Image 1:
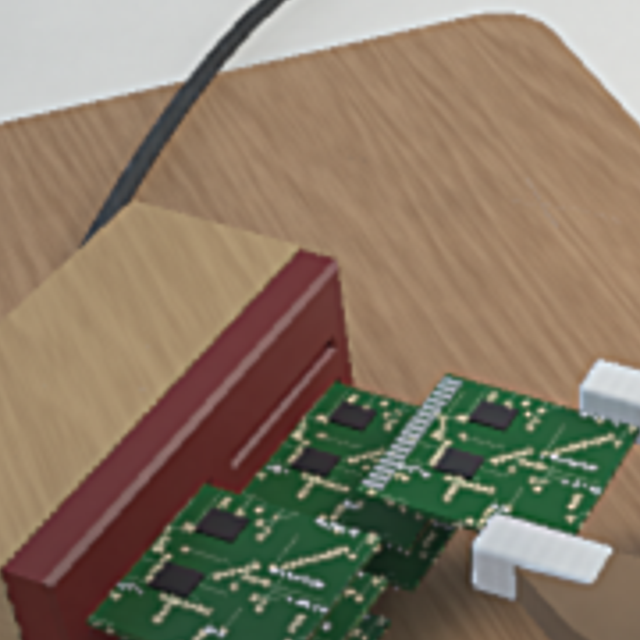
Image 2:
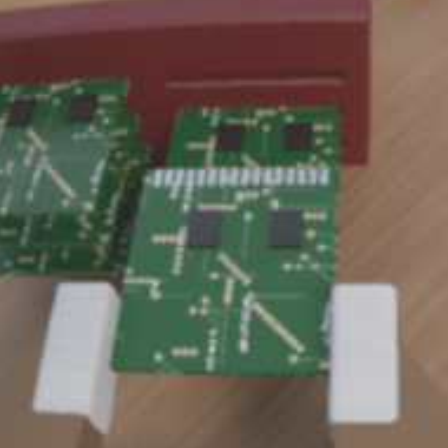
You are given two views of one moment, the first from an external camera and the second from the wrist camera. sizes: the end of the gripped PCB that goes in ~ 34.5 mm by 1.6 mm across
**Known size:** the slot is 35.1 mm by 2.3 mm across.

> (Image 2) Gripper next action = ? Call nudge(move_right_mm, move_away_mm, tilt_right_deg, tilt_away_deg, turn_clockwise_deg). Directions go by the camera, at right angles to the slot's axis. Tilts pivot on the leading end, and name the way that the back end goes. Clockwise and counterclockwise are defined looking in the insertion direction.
nudge(-0.2, 0.0, 0, 0, 0)
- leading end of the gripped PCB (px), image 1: [402, 432]
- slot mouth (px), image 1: [285, 399]
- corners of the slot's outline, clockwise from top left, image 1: [332, 339], [334, 348], [235, 463], [233, 454]
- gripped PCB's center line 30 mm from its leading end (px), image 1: [554, 476]
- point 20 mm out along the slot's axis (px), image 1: [383, 427]
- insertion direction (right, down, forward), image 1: [-0.94, -0.26, 0.22]
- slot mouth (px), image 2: [252, 78]
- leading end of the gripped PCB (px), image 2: [240, 169]
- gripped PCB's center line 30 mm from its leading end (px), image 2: [222, 318]
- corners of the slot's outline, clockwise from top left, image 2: [166, 77], [339, 73], [340, 81], [168, 85]
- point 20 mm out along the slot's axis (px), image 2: [241, 153]
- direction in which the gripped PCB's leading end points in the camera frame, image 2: [0.01, -0.86, 0.51]
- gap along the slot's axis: 24 mm
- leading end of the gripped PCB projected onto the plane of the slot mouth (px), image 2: [252, 78]
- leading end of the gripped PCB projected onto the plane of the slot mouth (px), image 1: [286, 398]
